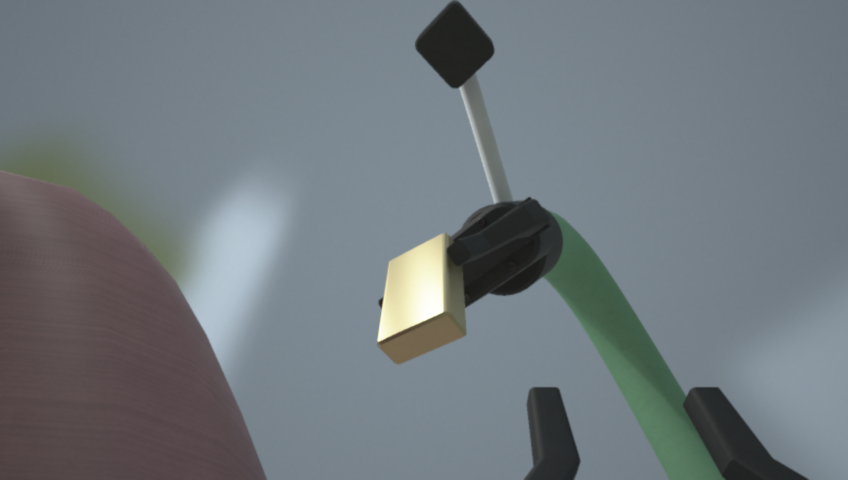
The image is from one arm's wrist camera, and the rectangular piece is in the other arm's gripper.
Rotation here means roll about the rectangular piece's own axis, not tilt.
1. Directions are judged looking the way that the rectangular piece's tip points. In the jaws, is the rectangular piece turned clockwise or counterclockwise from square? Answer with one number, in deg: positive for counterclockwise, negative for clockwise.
11

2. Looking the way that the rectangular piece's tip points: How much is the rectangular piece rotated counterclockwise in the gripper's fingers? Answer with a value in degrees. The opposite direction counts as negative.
11

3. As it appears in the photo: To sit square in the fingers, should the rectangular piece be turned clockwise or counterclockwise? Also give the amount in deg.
11° counterclockwise

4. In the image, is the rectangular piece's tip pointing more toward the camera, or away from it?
Toward

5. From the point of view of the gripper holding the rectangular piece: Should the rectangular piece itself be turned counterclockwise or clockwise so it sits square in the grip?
Clockwise
